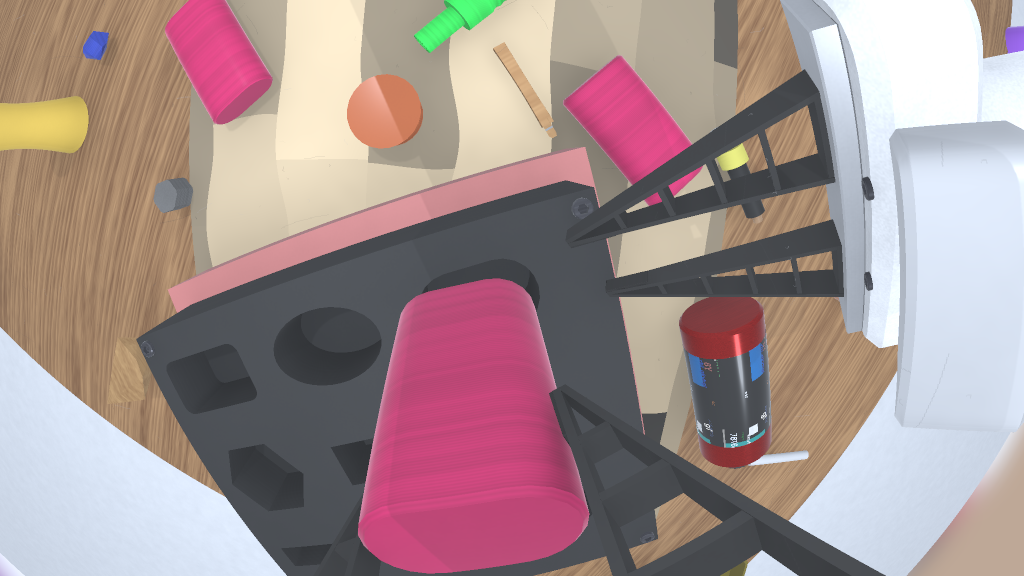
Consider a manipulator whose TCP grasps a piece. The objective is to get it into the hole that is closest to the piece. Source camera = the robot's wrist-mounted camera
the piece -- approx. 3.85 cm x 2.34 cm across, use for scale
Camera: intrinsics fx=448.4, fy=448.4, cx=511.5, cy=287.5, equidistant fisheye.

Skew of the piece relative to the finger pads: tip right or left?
Right
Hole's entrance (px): x=478, y=303
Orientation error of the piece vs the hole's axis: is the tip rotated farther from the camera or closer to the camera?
Closer
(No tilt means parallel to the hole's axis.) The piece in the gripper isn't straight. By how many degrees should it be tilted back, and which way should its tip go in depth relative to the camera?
11°, tip away from the camera
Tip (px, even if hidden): x=466, y=319
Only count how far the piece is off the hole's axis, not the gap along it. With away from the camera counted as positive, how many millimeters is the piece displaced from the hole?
-1.9 mm
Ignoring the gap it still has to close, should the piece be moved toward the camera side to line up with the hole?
No
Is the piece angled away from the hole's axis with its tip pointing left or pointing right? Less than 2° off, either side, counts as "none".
none
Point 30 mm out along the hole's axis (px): x=479, y=339
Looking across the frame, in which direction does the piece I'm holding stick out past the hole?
To the left.
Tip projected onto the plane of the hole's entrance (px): x=467, y=297
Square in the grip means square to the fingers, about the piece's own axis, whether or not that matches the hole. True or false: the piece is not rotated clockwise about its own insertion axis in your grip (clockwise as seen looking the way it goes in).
False
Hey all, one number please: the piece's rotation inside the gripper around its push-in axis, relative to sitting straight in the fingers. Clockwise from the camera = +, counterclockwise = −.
17°
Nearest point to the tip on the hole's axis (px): x=479, y=326
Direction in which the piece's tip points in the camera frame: [-0.09, -0.46, 0.88]
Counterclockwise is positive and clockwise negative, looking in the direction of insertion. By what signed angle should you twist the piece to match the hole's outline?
+4°
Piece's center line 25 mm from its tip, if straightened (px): x=465, y=357
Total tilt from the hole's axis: 11°
